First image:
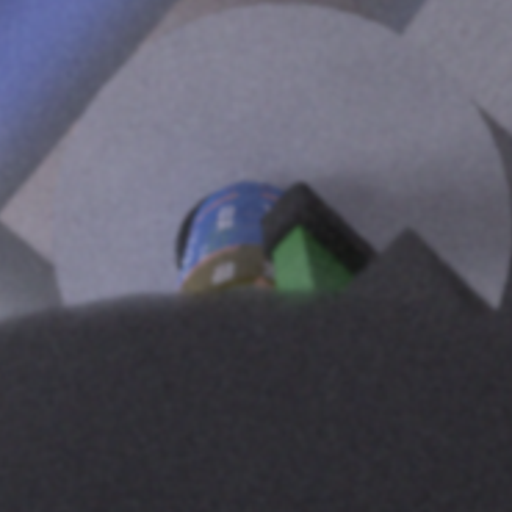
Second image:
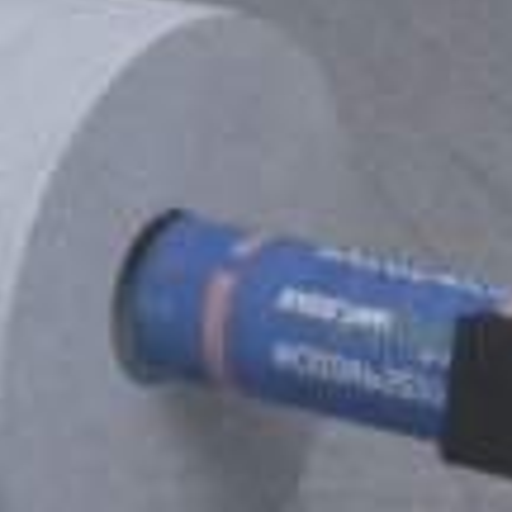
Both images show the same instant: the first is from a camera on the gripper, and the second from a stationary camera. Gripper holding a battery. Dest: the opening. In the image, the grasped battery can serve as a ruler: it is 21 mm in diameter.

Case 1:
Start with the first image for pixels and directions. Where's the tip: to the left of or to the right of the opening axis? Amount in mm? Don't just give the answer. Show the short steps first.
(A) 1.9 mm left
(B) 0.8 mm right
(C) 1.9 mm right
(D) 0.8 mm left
Tip at [250, 238], opening at [239, 251]
Gap along the axis ≈ 0.1 mm
Pushed straight in, it lands at [250, 238]
Its miss has a component of 10.7 px to the right
Scale that way ≈ 5.6 px/mm
Offset = 10.7 / 5.6 = 1.9 mm
So: C

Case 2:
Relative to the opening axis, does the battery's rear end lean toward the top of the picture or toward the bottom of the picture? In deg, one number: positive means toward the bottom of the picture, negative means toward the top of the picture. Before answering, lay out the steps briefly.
Tip at [250, 238]
30 mm back along its center line: [250, 280]
If it were straight, that would be at [250, 280]
The difference has a component of 0.0 px toward the bottom of the picture
At about 6.45 px/mm, that's 0.0 / 6.45 = 0.0 mm
Its rear end leans asin(0.0 / 30) = 0° that way
So: 0

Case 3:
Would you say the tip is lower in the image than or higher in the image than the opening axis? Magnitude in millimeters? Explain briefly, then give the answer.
Tip at [250, 238], opening at [239, 251]
Gap along the axis ≈ 0.1 mm
Pushed straight in, it lands at [250, 238]
Its miss has a component of 12.6 px toward the top of the picture
Scale that way ≈ 5.49 px/mm
Offset = 12.6 / 5.49 = 2.3 mm
So: 2.3 mm higher

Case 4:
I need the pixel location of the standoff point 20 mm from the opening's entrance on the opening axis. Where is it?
[238, 278]

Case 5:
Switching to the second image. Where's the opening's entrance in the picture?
[162, 297]

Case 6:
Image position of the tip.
[176, 294]

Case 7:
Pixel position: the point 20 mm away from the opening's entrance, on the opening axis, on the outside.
[288, 327]

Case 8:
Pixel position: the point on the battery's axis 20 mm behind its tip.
[301, 324]

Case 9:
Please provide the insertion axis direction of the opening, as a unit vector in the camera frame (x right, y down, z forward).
[-0.84, -0.05, 0.55]

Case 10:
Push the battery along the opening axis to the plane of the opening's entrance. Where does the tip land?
[176, 294]
